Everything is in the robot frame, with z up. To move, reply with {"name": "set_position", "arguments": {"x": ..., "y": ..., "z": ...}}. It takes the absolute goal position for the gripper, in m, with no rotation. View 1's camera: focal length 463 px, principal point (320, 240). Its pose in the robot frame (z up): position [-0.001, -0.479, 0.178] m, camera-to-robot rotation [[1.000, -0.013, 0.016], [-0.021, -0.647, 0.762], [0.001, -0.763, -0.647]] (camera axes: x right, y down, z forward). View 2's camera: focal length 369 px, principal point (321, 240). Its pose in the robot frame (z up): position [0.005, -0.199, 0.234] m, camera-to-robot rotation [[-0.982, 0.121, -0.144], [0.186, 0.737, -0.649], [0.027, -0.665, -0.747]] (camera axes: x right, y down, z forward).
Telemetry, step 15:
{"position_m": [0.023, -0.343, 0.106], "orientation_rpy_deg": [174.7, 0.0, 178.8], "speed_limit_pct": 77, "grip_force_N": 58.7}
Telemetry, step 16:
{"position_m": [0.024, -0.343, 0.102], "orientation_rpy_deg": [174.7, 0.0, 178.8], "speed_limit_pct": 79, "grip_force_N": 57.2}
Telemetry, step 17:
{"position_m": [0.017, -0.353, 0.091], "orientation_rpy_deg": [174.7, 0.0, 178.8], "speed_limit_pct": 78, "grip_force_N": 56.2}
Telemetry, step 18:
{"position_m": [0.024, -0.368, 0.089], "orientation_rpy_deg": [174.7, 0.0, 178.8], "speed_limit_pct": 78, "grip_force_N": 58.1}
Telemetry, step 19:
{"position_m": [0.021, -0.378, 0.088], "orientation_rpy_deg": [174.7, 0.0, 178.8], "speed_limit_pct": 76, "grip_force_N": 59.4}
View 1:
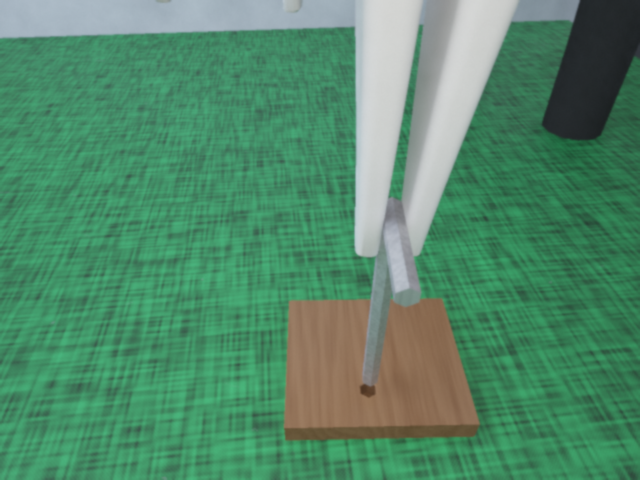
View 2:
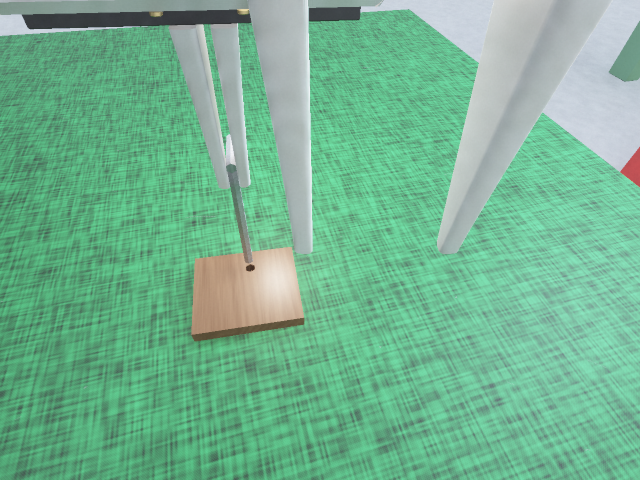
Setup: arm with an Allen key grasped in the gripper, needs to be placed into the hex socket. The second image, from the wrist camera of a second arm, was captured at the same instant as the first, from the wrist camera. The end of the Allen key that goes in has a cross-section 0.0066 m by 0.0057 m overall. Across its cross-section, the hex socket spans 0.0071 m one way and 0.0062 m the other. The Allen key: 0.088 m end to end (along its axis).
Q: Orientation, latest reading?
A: [174.7, 0.0, 178.8]
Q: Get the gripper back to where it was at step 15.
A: {"name": "set_position", "arguments": {"x": 0.023, "y": -0.343, "z": 0.106}}
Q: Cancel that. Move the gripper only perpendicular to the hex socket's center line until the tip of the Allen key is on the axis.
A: {"name": "set_position", "arguments": {"x": 0.021, "y": -0.377, "z": 0.088}}
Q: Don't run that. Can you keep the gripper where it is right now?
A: {"name": "set_position", "arguments": {"x": 0.021, "y": -0.378, "z": 0.088}}
